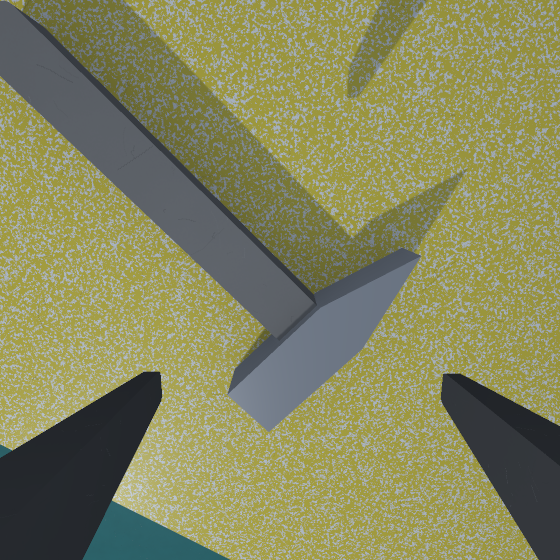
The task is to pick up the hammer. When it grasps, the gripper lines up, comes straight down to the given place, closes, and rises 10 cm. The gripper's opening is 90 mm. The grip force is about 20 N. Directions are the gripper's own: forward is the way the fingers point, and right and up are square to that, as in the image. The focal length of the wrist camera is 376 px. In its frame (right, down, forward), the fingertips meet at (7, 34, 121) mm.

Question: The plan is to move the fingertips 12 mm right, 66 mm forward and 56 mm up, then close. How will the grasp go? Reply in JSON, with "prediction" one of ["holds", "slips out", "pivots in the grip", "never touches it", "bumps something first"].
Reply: {"prediction": "bumps something first"}

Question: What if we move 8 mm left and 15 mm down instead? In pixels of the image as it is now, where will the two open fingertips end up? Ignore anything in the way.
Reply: (141, 425) and (413, 428)

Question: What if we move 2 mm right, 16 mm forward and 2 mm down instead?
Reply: (181, 368) and (429, 370)

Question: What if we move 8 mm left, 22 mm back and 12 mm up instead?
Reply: (100, 382) and (450, 384)
